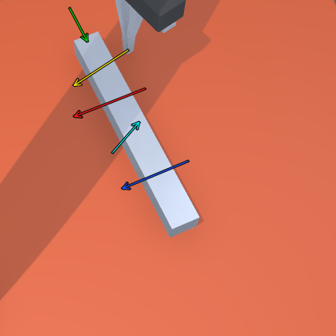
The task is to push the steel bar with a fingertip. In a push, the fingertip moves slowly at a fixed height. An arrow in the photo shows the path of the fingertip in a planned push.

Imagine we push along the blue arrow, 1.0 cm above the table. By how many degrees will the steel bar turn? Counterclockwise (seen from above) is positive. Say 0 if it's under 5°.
-24
